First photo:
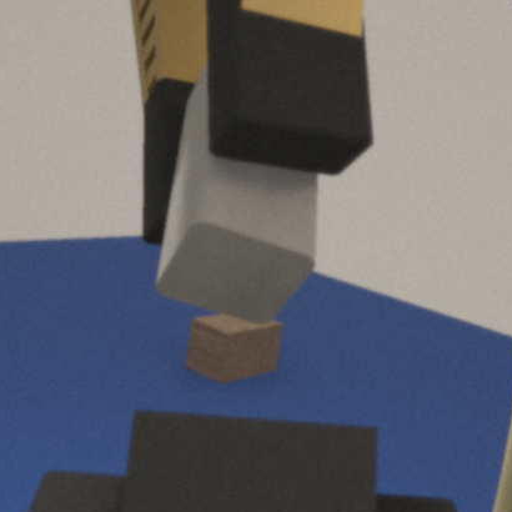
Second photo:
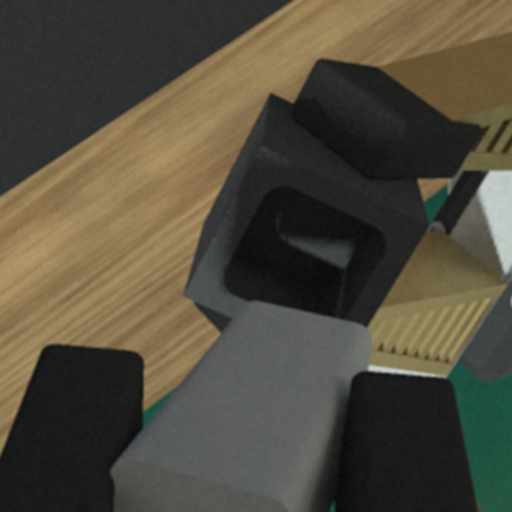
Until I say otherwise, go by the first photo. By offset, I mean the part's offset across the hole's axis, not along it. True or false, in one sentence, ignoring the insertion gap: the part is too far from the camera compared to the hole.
False, it is not too far from the camera.

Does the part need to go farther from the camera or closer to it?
Farther from the camera, by 1.8 mm.

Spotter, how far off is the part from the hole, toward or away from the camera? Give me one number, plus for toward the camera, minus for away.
+1.8 mm

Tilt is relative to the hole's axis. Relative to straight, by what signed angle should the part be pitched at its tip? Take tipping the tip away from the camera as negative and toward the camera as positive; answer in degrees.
-15.4°

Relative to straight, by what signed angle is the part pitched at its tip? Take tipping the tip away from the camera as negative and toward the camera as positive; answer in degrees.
+15.4°

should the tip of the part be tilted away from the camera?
yes

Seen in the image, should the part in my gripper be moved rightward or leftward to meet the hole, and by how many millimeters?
Rightward, 4.1 mm

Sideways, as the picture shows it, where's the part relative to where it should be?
Too far left

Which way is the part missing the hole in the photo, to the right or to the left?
It's missing it to the left.
